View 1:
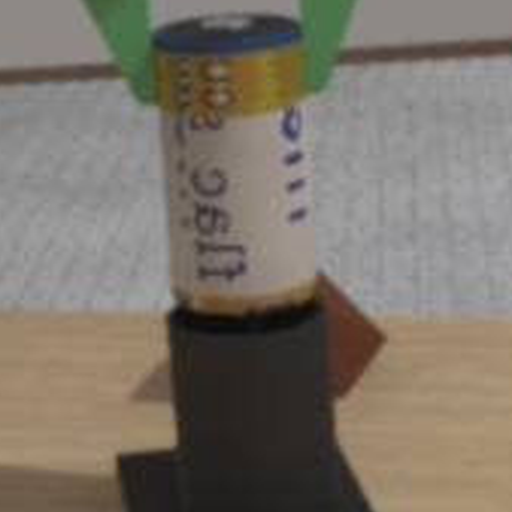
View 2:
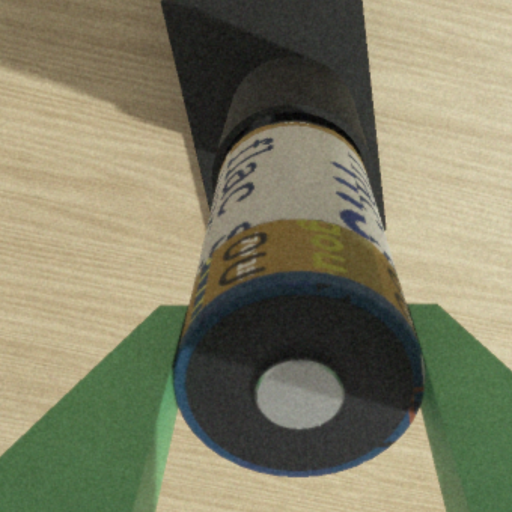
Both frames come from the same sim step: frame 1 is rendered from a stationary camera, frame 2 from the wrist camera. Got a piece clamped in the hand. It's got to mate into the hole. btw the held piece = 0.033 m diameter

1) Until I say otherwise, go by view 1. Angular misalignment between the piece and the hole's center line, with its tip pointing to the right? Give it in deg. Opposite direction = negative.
-0.8
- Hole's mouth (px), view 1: (245, 312)
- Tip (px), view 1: (244, 290)
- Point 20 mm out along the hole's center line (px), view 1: (239, 227)
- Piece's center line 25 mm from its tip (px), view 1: (237, 184)
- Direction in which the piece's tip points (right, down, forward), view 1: [0.08, 0.98, 0.19]
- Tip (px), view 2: (292, 191)
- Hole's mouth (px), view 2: (292, 182)
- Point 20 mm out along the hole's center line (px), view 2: (292, 224)
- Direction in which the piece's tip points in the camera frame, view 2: [0.00, -0.42, 0.91]
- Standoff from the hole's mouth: 5.0 mm
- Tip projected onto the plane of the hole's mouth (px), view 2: (292, 181)
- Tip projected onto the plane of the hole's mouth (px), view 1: (245, 311)
